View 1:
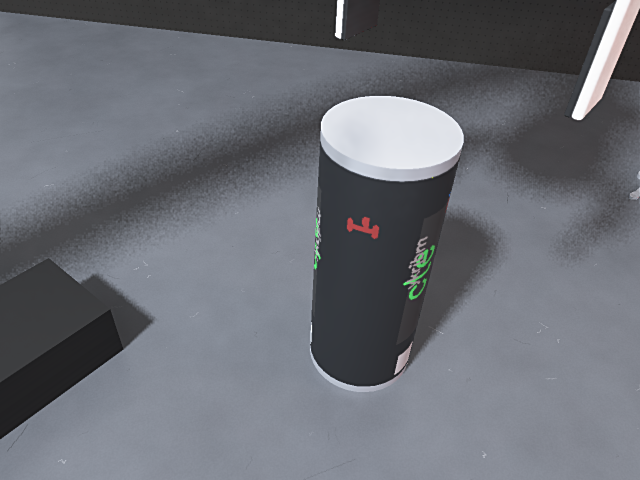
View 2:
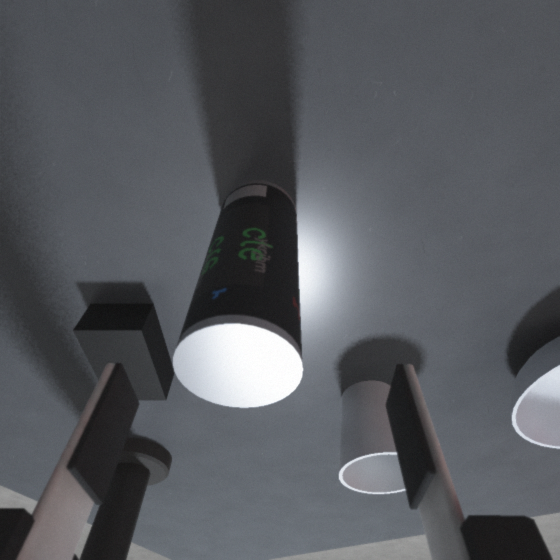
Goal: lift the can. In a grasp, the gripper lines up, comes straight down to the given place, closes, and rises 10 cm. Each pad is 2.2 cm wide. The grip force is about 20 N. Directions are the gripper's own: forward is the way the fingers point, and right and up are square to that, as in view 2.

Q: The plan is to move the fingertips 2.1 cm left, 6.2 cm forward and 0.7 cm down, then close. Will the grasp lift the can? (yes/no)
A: yes
